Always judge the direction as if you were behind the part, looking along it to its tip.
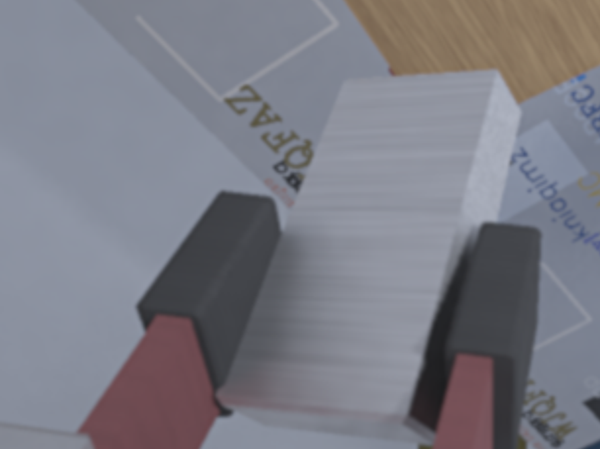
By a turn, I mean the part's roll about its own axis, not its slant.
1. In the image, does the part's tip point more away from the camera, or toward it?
away
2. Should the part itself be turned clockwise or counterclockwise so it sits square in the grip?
clockwise
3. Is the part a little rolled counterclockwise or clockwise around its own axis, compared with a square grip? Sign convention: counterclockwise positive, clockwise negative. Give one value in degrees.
18
